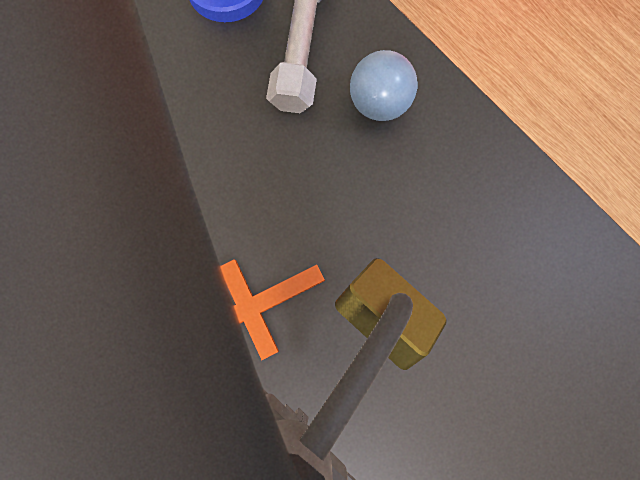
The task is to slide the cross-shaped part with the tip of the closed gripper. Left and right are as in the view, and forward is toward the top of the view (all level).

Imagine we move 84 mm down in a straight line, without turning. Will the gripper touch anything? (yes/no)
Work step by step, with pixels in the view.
Path of the gripper's tip: (299, 416) to (303, 399)
Height above the table: 63 mm to -21 mm
After 64 mm, a finger hits the table at (300, 407).
Answer: yes
